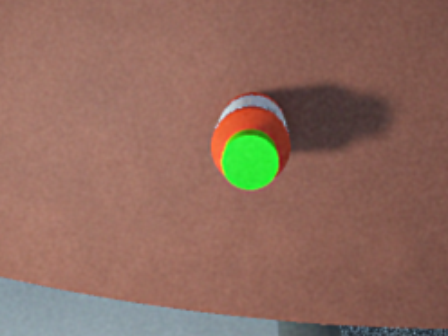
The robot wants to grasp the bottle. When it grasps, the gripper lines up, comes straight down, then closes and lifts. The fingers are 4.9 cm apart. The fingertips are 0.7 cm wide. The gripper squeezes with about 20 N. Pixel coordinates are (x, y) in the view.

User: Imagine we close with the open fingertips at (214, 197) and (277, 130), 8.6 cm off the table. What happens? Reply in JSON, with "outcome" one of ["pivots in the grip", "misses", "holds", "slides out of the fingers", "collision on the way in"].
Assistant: {"outcome": "holds"}
